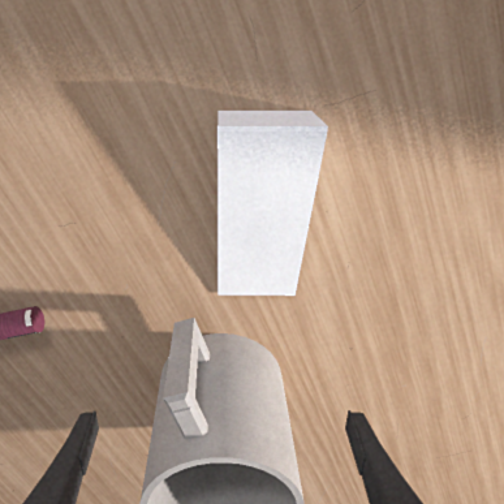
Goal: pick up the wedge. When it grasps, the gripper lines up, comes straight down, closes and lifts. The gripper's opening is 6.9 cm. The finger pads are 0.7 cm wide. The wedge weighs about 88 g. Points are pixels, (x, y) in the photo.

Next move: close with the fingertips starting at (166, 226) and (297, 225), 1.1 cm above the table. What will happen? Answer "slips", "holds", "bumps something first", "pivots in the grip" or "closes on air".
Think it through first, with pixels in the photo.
Way in: a finger hits the wedge at (301, 226).
Answer: bumps something first
